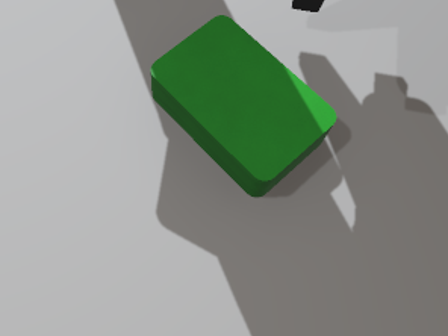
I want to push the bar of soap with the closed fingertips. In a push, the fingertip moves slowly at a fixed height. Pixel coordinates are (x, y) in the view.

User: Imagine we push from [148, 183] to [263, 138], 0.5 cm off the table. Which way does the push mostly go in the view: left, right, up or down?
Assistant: right

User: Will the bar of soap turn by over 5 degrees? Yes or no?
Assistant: Yes
